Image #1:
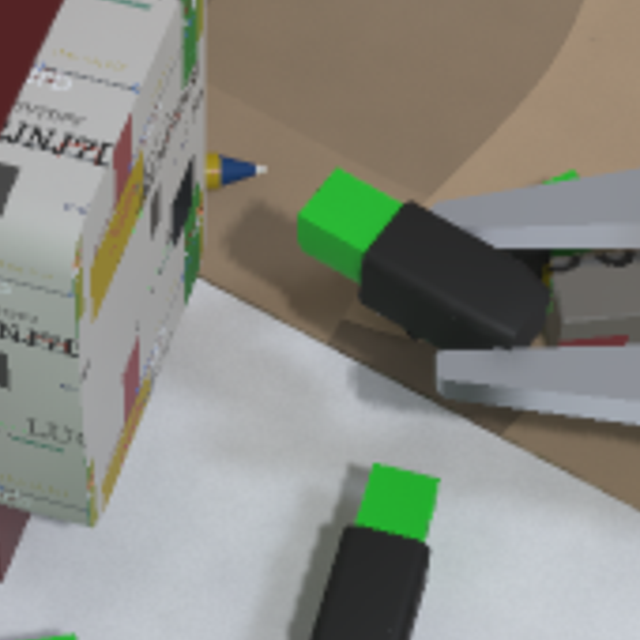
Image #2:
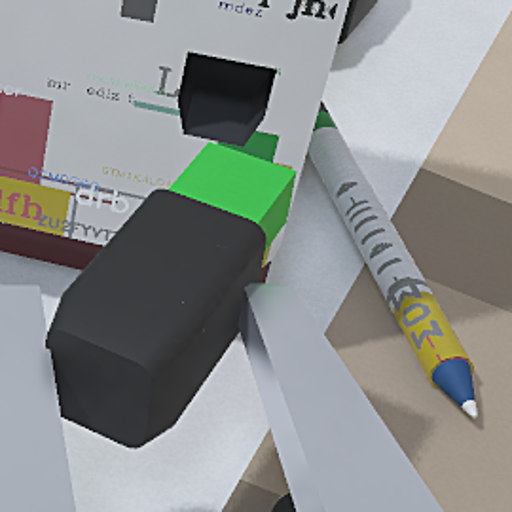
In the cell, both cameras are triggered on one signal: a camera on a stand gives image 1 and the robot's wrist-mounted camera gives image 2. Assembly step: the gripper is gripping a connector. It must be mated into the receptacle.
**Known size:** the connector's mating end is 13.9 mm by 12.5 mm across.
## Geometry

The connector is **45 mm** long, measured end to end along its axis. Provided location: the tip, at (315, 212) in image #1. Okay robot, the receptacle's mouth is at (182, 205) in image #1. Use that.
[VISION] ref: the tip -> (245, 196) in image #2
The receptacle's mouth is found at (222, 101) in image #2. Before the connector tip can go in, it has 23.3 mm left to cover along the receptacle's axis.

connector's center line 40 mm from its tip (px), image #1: (505, 320)
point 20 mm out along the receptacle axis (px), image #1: (289, 231)
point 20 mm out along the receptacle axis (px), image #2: (208, 174)
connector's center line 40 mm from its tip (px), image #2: (113, 365)
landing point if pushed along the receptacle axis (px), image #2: (259, 108)
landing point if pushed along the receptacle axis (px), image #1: (192, 181)

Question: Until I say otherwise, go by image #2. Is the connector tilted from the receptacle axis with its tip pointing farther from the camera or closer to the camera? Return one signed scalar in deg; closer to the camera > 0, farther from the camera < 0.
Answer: 1

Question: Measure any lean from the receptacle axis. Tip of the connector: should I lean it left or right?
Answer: Left.

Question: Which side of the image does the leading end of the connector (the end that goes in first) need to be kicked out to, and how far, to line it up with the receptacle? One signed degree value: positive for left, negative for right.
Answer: 18°

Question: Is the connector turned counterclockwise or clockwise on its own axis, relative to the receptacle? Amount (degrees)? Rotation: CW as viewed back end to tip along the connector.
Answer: counterclockwise, 4°
